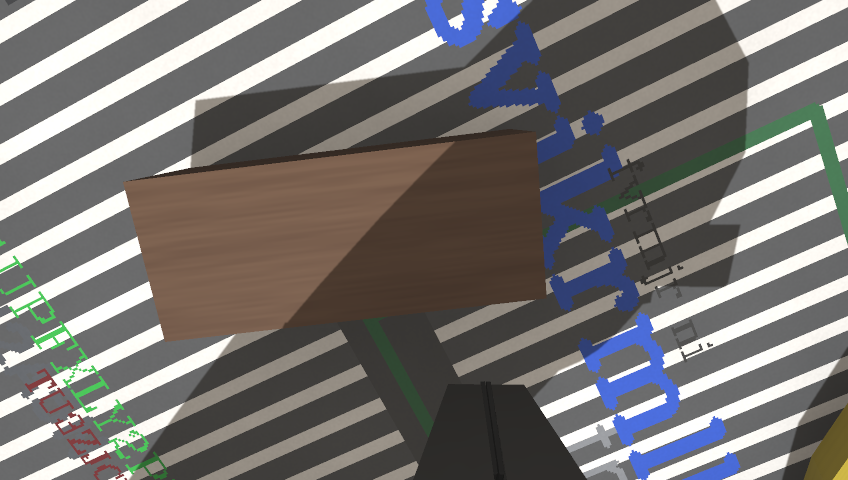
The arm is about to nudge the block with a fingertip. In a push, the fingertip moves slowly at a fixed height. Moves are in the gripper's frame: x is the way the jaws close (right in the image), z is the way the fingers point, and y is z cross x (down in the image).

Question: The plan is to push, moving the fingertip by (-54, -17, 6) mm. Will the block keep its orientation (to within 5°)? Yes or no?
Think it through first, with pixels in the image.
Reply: The push goes from (483, 398) to (220, 316).
In the image, it goes mostly left.
The center of mass is at (351, 226). Projected to the push's height, it's at (346, 234).
The push's line passes below the center of mass.
Pushing left, below the center of mass, turns it clockwise.
Answer: No
